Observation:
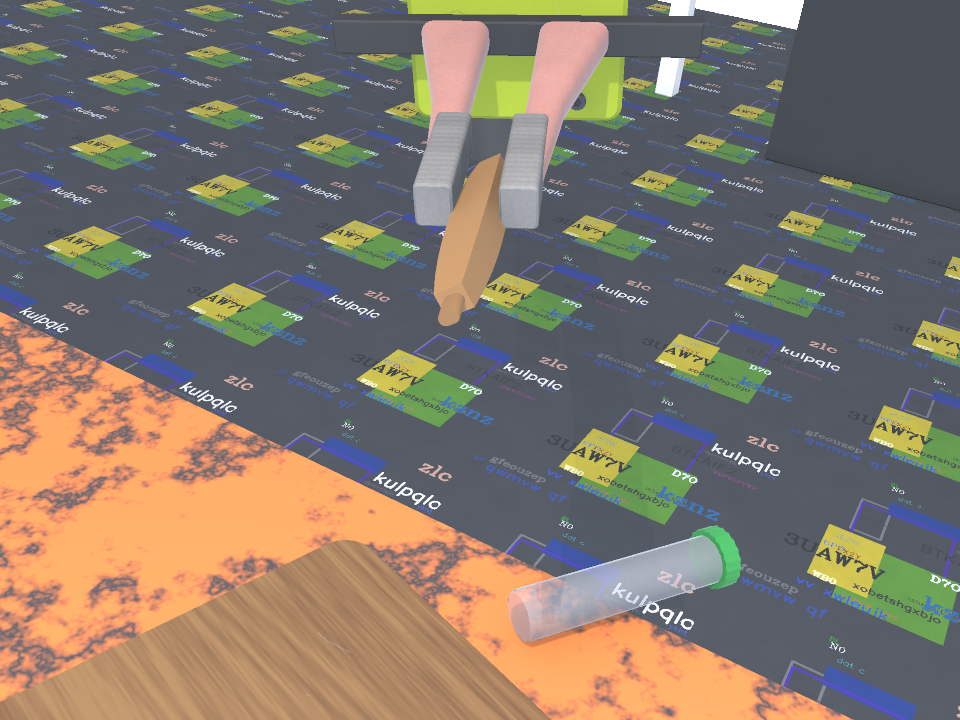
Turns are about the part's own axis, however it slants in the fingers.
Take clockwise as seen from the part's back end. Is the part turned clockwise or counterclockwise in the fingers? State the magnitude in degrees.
clockwise, 25°

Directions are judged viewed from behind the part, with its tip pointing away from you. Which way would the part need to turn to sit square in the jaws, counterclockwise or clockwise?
counterclockwise
